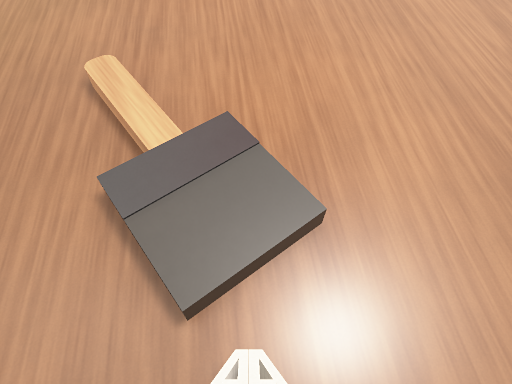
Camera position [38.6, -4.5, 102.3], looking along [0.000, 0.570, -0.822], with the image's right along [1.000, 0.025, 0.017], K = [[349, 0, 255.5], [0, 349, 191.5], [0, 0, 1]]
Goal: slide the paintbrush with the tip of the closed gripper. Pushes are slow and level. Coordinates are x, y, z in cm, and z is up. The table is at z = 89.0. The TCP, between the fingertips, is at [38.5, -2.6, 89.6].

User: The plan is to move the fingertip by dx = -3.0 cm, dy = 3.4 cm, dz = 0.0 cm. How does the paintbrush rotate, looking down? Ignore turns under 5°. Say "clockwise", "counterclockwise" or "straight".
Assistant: clockwise

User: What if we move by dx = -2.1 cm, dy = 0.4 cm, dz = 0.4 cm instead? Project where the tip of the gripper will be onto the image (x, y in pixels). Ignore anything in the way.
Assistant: [183, 345]

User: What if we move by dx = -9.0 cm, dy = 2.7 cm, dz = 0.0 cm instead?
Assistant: [11, 275]

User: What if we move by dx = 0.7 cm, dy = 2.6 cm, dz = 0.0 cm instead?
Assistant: [269, 285]
